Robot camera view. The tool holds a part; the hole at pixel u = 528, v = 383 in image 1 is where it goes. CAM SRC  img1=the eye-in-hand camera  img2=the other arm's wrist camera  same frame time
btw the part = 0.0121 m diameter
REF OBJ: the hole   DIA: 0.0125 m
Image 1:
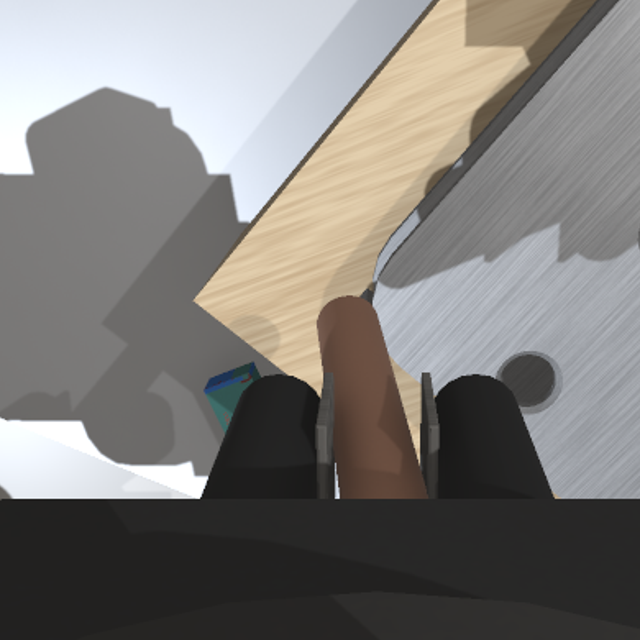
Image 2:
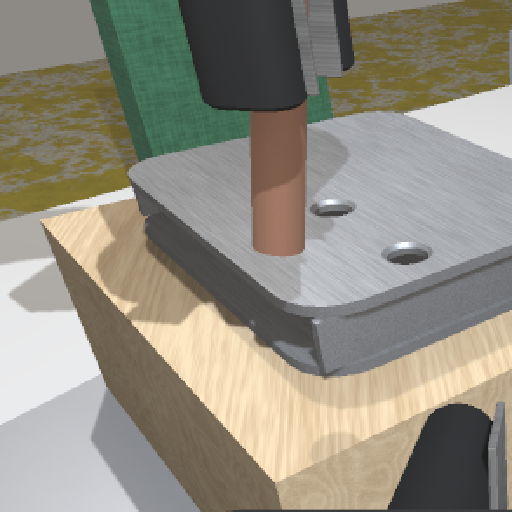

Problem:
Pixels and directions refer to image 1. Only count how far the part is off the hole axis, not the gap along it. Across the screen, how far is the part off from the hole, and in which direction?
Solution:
34 mm to the left
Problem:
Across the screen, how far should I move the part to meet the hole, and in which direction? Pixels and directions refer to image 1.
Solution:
34 mm to the right
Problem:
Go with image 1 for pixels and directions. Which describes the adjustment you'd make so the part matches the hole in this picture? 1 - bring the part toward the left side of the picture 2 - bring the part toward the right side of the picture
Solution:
2
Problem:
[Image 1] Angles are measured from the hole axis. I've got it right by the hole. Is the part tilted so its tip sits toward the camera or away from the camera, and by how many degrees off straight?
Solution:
Tip toward the camera, 10°
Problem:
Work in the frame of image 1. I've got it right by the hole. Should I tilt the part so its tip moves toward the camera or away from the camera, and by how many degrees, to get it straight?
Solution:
Tip away from the camera, 10°
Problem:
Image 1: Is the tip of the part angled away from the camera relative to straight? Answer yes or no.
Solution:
no
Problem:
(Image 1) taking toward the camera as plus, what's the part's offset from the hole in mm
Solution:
+28 mm
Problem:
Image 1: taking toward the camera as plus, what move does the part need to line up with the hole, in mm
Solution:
-28 mm
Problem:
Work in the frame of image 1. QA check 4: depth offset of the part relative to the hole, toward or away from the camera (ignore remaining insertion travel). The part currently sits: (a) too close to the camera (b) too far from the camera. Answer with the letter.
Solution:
a
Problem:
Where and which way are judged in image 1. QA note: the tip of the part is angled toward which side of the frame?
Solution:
Left
